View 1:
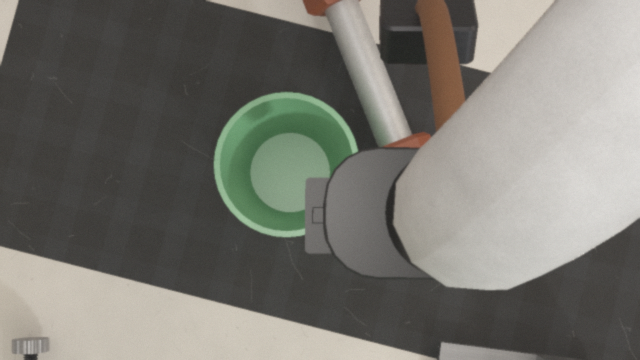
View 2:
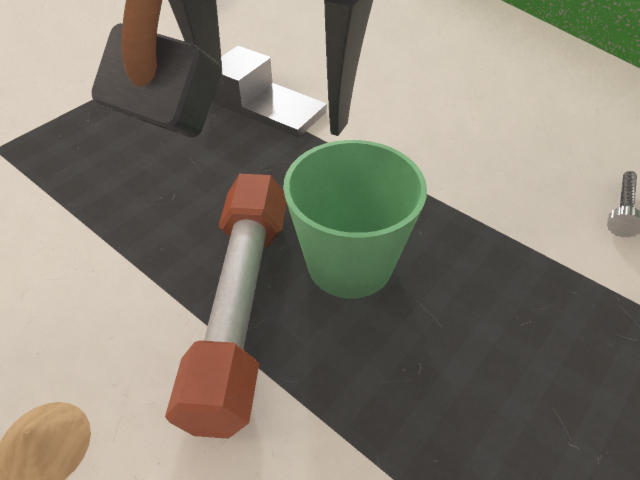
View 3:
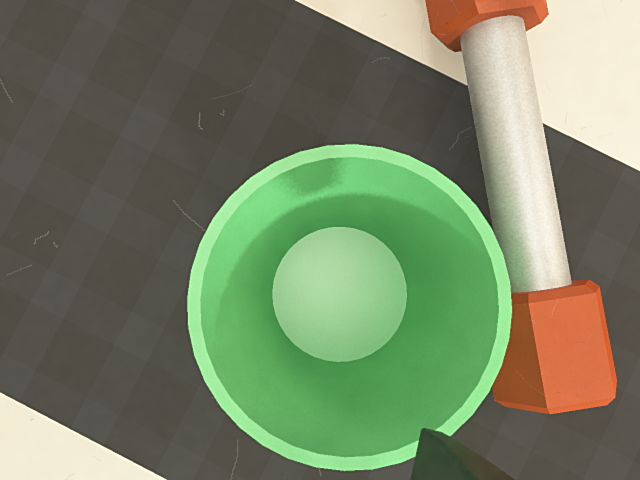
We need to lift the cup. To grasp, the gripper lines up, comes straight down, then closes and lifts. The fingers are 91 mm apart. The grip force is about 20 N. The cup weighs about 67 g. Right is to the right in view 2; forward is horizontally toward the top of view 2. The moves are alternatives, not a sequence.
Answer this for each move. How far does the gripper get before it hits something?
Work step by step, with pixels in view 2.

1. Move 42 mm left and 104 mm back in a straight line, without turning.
Path of the gripper's tip: (274, 111) to (186, 223)
Height above the table: 88 mm to 88 mm
Nothing is in the way.
Answer: All the way

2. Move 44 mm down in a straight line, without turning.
Path of the gripper's tip: (274, 111) to (278, 161)
Height above the table: 88 mm to 44 mm
After 10 mm, a finger hits the cup at (343, 140).
Answer: About 10 mm
